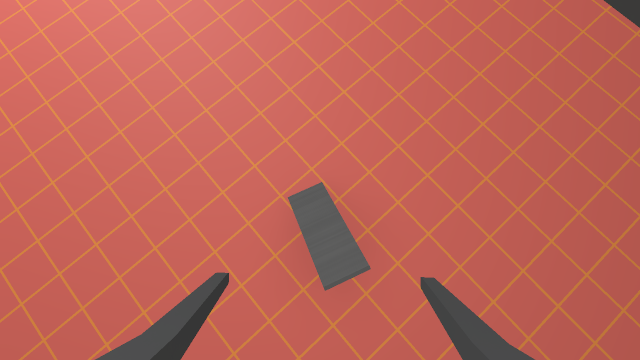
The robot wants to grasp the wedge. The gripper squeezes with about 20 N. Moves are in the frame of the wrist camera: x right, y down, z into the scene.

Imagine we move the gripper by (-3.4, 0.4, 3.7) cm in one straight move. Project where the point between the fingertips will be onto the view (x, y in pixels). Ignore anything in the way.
(266, 266)

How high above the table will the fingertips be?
1.4 cm

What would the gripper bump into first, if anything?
The wedge

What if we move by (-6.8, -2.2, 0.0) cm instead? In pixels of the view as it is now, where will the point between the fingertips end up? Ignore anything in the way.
(183, 234)

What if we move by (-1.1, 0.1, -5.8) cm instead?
(291, 346)
